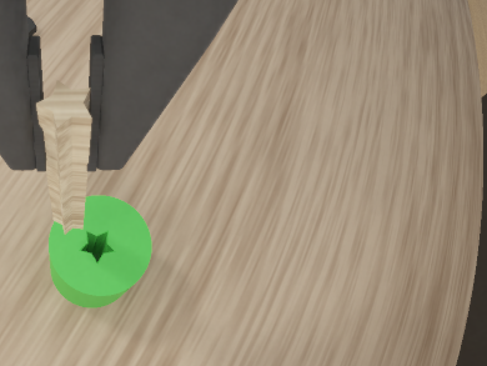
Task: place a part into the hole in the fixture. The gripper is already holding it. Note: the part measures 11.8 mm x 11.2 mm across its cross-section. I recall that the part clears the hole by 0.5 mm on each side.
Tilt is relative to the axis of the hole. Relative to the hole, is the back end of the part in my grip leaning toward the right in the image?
No
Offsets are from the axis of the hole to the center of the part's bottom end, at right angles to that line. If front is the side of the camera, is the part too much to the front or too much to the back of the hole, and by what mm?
Too much to the back, 3.4 mm.
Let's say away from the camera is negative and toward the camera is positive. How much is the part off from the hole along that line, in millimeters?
-3.4 mm
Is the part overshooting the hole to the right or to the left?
left
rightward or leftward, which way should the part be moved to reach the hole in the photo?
rightward
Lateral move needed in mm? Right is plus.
12.8 mm
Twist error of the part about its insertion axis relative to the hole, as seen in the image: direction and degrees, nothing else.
clockwise 17°
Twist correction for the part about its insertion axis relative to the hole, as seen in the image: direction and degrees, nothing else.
counterclockwise 17°
